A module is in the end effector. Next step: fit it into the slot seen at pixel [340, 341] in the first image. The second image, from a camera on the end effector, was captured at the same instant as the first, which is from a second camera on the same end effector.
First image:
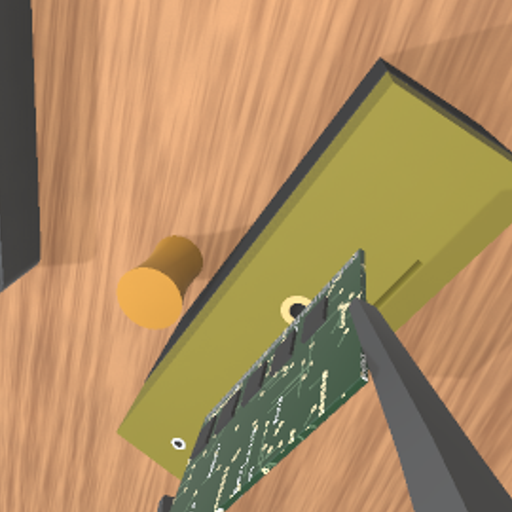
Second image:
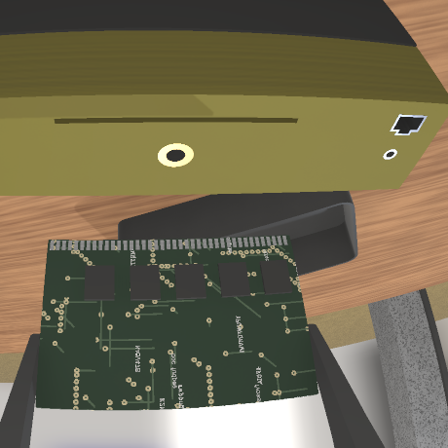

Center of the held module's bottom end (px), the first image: (275,343)
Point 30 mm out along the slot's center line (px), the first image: (337,397)
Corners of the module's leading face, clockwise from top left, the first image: (355,252), (360,256), (212,416), (208,413)
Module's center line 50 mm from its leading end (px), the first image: (243,475)
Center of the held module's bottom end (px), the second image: (171,239)
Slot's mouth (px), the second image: (179,119)
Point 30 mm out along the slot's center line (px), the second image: (188,195)
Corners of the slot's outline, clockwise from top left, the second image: (57,118), (295,118), (293,122), (58,123)
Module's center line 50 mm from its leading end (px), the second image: (180,391)
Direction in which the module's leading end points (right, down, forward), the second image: [-0.01, -0.78, 0.63]
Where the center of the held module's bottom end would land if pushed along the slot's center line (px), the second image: (166,167)
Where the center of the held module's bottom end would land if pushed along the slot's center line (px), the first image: (287,295)
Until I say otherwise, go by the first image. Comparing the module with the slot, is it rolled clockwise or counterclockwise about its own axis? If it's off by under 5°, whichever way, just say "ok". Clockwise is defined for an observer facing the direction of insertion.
ok
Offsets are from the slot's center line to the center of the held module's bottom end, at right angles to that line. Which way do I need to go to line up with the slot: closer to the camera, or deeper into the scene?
Deeper into the scene.
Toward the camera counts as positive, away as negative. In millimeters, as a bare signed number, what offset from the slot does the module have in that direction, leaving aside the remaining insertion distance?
14.9
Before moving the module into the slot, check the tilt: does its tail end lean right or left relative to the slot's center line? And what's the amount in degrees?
0°
